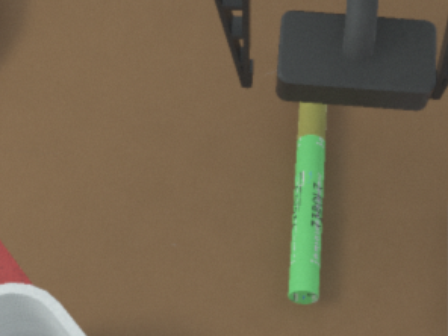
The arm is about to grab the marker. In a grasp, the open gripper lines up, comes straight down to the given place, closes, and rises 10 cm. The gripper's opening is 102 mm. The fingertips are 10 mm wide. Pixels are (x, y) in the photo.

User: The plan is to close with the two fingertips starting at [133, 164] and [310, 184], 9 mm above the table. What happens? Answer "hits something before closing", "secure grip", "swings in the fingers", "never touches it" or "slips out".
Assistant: hits something before closing
